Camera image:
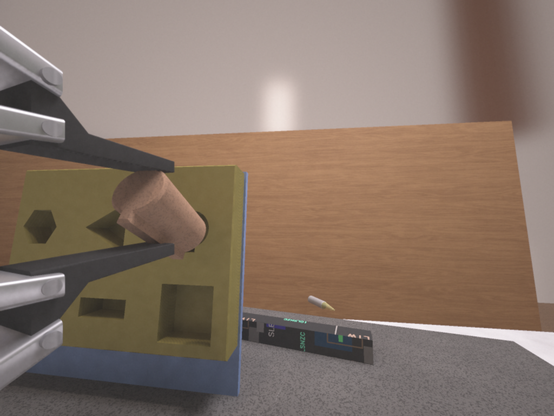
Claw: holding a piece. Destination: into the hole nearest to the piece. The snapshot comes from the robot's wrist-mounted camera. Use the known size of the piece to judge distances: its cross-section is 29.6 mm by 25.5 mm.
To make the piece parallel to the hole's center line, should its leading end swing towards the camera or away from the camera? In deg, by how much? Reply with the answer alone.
away, 1°

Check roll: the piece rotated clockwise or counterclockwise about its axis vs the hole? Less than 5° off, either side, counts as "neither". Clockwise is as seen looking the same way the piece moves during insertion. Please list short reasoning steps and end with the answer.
Across its leading end, its midline runs from [180, 254] to [192, 215]
Matched to the hole, that would run from [180, 254] to [192, 215]
So it's rolled about 0°
So: neither

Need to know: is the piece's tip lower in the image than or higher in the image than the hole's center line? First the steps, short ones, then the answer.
Leading end at [186, 234], hole at [191, 228]
Gap along the axis ≈ 16.1 mm
Pushed straight in, it lands at [199, 234]
Its miss has a component of 5.4 px down in the image
Scale that way ≈ 1.42 px/mm
Offset = 5.4 / 1.42 = 3.8 mm
So: lower

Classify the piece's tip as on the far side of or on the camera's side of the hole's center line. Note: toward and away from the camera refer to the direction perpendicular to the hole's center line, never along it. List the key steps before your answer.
Leading end at [186, 234], hole at [191, 228]
Gap along the axis ≈ 16.1 mm
Pushed straight in, it lands at [199, 234]
Its miss has a component of 8.2 px towards the camera
Scale that way ≈ 1.32 px/mm
Offset = 8.2 / 1.32 = 6.2 mm
So: camera's side

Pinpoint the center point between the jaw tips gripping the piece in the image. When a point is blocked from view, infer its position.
[160, 208]

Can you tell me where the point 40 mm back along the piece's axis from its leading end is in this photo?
[148, 198]

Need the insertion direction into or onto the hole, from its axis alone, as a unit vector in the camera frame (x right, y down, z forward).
[0.13, 0.14, 0.98]

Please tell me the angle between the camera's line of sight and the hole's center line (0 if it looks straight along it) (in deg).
29°

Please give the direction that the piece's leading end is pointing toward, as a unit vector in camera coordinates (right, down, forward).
[0.11, 0.53, 0.84]

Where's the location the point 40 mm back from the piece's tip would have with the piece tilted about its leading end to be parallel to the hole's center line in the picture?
[139, 231]

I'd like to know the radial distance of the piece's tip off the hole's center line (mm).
7.3 mm
